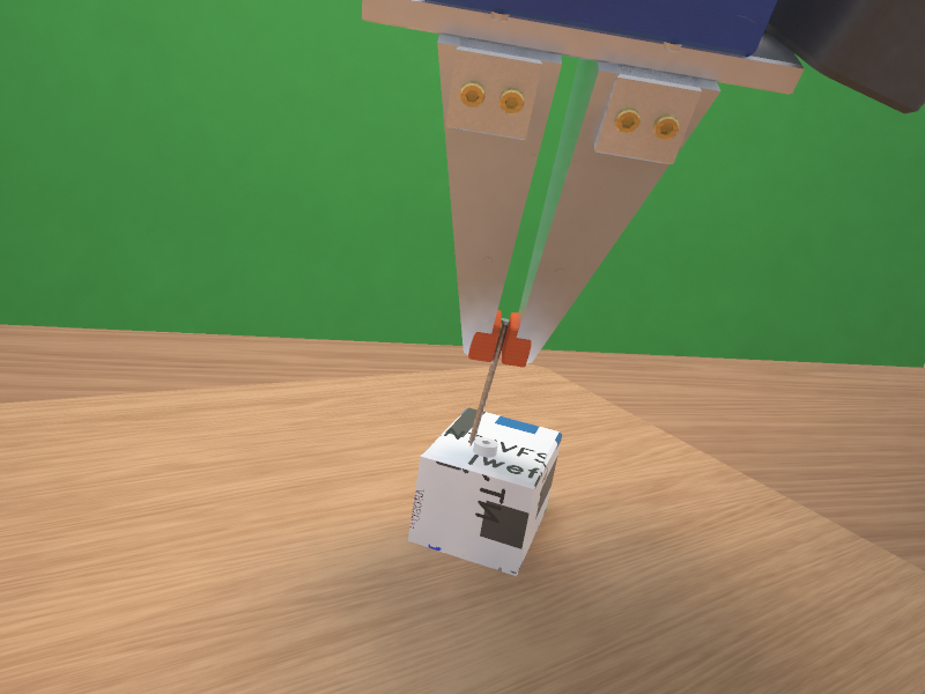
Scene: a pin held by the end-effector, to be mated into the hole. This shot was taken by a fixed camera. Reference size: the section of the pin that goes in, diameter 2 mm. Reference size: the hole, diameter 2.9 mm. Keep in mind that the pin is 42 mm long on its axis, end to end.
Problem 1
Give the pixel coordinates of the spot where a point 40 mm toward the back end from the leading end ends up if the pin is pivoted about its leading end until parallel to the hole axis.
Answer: (491, 324)
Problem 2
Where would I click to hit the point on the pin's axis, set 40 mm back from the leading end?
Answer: (505, 326)
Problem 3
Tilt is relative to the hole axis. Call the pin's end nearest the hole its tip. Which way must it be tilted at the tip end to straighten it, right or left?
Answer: right
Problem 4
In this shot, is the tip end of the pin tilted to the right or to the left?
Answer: It's tilted to the left.
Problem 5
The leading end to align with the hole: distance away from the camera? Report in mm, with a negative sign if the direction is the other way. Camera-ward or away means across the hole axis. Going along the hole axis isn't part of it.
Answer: 10.5
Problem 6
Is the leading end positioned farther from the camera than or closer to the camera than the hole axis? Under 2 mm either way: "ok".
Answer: closer
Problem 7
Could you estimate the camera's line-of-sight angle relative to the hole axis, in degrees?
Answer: 66°
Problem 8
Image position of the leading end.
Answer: (470, 446)
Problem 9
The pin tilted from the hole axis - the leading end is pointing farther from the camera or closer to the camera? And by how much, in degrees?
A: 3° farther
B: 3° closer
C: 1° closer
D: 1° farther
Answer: B
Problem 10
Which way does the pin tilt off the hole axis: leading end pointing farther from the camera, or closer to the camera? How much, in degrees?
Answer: closer, 3°
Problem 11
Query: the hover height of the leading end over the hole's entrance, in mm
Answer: 2.4 mm
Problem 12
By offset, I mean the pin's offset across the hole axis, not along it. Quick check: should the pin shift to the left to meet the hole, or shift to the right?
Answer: It should shift to the right.
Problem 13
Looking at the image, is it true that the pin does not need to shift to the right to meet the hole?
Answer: No
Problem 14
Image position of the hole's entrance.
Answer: (486, 442)
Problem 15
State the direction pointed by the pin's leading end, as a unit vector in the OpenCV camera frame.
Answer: [-0.26, 0.93, 0.25]
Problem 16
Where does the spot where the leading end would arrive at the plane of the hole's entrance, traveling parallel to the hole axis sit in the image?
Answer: (469, 453)
